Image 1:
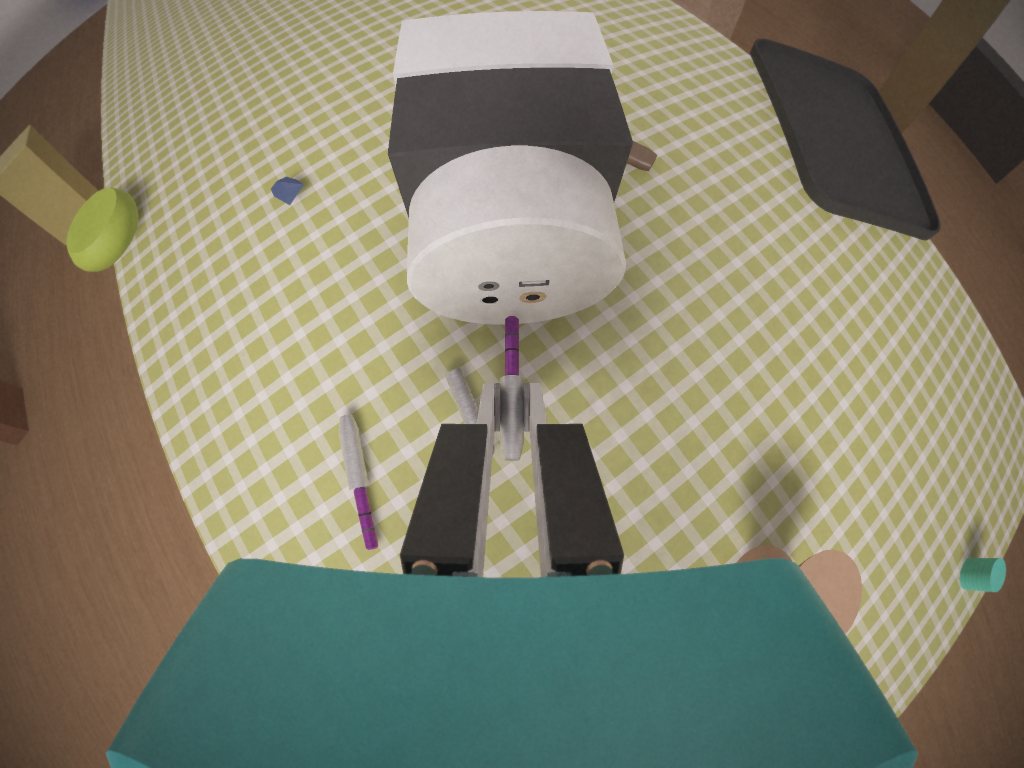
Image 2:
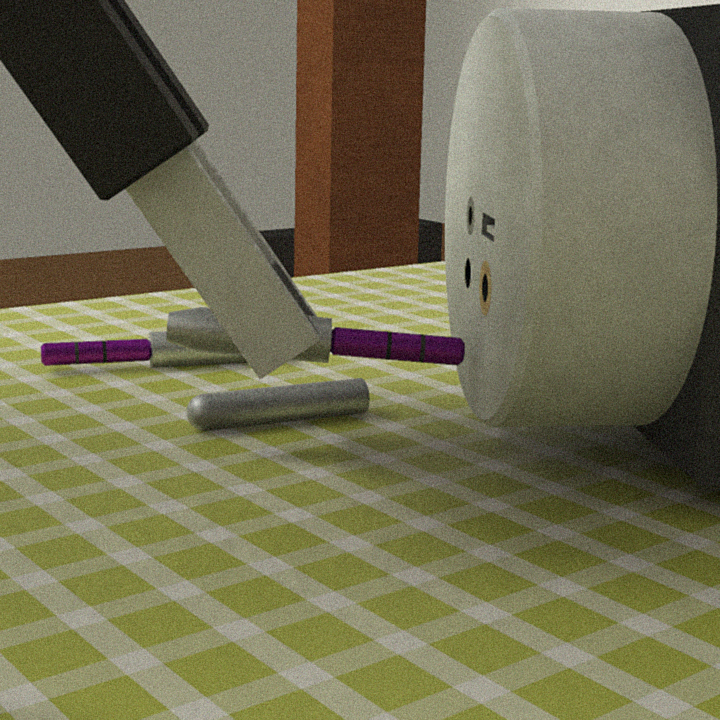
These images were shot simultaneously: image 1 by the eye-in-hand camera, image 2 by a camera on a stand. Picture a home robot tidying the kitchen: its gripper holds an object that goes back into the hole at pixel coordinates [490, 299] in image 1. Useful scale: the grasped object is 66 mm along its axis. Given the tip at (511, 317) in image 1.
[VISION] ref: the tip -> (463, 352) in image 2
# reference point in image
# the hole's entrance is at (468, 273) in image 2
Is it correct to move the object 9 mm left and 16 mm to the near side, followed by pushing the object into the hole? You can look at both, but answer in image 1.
No. Tilt the object's tail end 3.9 degrees right and 4.3 degrees to the far side, pivoting on its tip. Then make that move, and guide it straight in.
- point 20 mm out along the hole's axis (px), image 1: (492, 343)
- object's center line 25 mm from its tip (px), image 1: (511, 368)
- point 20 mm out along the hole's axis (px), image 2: (381, 273)
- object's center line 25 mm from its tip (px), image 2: (352, 342)
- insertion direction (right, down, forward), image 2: [0.99, -0.01, 0.12]
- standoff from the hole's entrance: 2 mm
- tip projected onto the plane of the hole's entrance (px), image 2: (473, 352)
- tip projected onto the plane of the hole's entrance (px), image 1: (511, 313)

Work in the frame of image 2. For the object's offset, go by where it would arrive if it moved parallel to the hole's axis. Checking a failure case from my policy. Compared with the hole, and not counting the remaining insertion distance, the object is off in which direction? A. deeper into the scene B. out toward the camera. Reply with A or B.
B

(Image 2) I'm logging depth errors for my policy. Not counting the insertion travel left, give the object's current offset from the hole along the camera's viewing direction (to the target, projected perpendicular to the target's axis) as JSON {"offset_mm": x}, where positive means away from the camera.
{"offset_mm": -6}
